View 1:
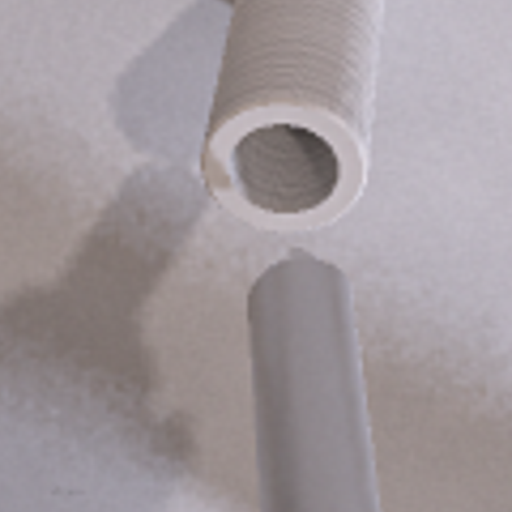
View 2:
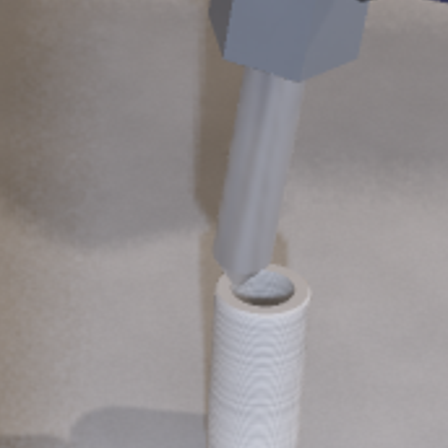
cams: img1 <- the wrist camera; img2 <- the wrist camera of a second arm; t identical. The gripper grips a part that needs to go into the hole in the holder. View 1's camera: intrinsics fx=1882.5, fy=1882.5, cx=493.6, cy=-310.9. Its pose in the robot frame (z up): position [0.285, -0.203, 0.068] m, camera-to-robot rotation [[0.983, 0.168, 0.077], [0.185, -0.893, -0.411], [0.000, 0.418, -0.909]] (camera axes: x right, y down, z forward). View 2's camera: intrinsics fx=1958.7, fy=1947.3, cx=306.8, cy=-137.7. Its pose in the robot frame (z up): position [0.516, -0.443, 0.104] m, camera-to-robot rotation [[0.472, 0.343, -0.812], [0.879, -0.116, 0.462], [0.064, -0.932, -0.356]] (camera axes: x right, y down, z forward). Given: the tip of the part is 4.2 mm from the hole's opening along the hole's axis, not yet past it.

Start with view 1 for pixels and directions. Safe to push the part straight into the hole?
No. Tilt the part's back end 9.0° left, pivoting on its tip. Shift the part 2.2 mm left and 6.1 mm closer to the camera. Then push it straight in.
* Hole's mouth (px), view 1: (283, 169)
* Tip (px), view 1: (296, 256)
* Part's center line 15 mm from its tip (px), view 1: (307, 380)
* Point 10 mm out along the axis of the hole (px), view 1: (272, 245)
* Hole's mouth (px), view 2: (262, 288)
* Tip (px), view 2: (236, 281)
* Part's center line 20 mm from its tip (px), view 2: (255, 178)
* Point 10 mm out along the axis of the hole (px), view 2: (266, 233)
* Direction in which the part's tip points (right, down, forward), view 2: [-0.16, 0.87, 0.47]
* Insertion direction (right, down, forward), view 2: [-0.06, 0.93, 0.36]
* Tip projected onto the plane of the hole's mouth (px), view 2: (235, 304)
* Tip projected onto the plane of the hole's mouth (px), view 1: (300, 224)
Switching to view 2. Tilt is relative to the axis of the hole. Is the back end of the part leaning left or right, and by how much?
Right, 5.5°
